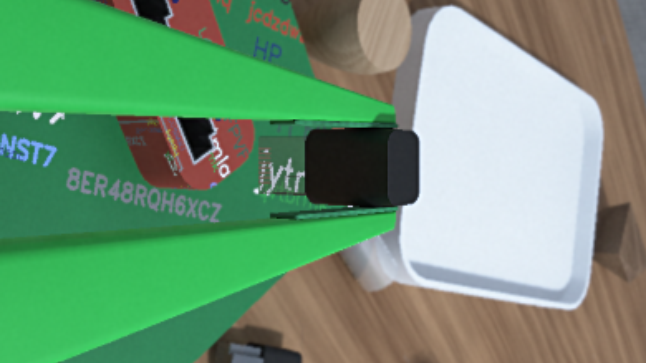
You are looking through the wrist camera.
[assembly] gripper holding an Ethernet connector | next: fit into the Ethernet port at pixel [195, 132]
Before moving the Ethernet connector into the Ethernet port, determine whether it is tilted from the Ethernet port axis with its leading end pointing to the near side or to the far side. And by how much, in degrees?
1.3° to the near side
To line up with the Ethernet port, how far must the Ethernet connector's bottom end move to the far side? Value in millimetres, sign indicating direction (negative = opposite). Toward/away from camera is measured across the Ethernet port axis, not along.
13.5
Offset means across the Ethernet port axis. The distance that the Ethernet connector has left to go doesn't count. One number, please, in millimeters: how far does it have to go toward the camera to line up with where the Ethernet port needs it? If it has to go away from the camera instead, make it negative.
-13.5 mm
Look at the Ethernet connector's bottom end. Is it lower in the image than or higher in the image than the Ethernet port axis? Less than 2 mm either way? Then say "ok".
Lower
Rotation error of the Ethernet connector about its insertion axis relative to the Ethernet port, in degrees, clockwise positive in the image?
+28.5
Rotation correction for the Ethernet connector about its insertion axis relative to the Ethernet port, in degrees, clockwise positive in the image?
-28.5
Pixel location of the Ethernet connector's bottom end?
(268, 165)
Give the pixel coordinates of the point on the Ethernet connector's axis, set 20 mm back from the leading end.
(341, 166)
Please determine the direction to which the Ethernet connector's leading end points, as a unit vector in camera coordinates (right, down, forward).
[-0.90, -0.01, 0.44]
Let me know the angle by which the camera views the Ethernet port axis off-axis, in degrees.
40.3
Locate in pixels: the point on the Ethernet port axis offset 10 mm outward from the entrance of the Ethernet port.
(221, 132)
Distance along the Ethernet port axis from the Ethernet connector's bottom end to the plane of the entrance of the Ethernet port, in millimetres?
39.7 mm
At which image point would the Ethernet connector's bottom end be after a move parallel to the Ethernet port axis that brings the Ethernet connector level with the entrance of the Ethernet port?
(153, 163)
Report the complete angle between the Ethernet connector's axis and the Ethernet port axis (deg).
1.3
